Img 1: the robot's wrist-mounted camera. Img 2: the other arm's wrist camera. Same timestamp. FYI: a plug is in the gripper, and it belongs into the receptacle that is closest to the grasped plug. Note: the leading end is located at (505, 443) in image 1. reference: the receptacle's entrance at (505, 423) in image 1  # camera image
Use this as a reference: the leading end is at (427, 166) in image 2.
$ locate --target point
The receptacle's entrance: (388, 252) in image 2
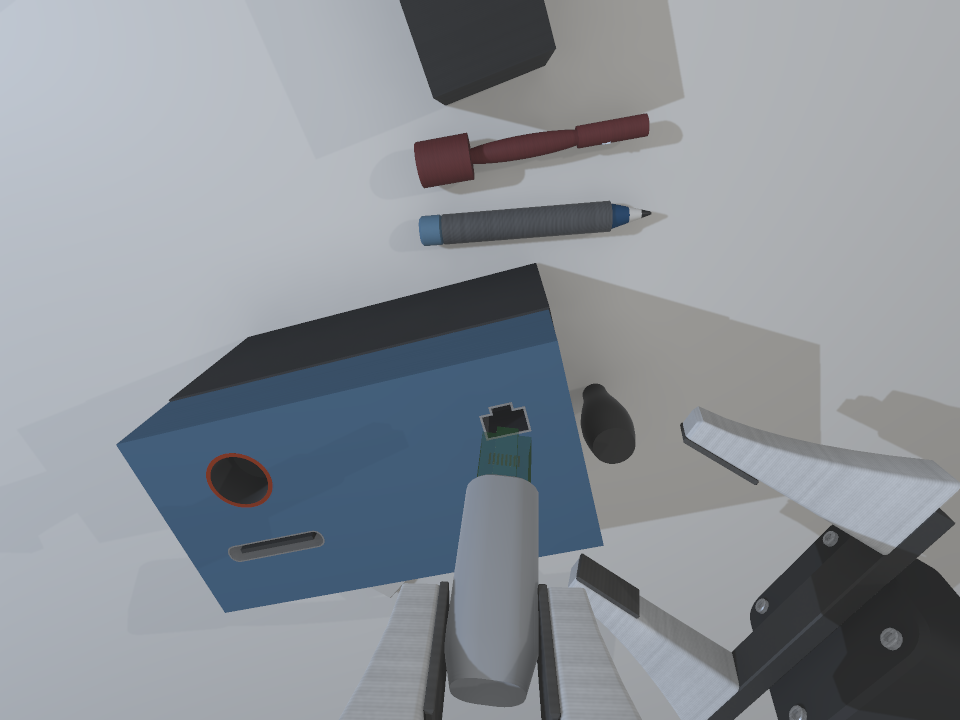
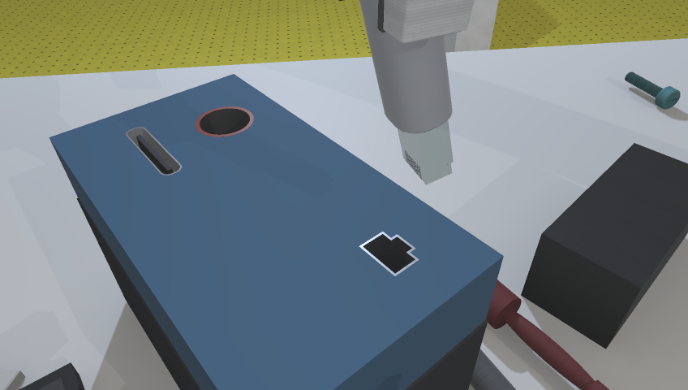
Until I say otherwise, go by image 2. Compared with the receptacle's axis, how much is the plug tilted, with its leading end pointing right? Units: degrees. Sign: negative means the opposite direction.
12
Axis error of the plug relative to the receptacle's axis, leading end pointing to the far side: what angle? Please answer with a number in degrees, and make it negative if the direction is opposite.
4
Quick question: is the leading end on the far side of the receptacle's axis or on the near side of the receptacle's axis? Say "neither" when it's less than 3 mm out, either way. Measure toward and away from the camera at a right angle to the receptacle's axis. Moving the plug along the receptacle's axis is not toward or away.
far side
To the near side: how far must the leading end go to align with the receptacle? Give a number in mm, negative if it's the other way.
5.4
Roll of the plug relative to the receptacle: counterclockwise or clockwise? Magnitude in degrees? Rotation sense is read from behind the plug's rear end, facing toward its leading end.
19 deg clockwise
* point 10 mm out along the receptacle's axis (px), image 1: (505, 442)
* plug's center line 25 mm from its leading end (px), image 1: (499, 533)
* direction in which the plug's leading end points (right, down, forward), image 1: [0.09, -0.59, 0.80]
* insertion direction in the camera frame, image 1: [0.03, -0.40, 0.92]
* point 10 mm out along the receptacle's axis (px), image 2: (390, 224)
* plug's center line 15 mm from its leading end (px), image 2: (418, 113)
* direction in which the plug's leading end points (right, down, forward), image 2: [0.24, 0.72, 0.65]
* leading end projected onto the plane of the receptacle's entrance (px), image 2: (418, 241)
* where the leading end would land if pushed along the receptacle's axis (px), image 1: (504, 395)
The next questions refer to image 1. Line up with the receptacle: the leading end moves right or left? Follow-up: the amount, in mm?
0.0 mm
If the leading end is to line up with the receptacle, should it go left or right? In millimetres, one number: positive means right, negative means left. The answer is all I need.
0.0
